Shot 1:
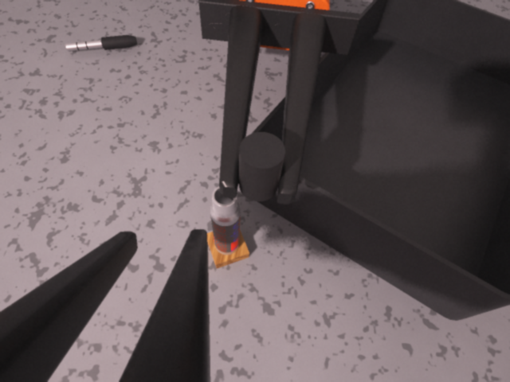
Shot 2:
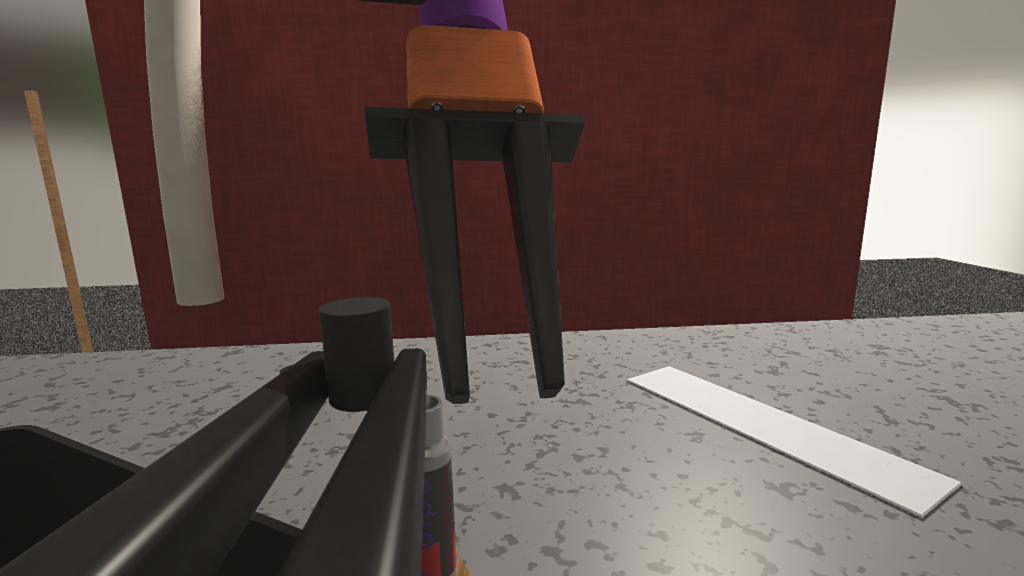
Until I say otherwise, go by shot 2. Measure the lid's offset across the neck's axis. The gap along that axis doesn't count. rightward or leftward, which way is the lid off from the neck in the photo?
leftward
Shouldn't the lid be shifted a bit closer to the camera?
No
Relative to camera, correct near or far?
Far
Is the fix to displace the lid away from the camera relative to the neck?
Yes
